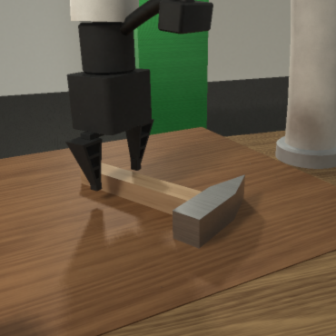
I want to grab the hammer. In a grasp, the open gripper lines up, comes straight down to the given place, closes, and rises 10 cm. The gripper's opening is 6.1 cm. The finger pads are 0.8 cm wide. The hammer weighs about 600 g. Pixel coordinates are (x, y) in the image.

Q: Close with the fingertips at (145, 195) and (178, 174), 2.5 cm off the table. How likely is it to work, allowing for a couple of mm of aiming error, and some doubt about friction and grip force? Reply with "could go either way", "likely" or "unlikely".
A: unlikely
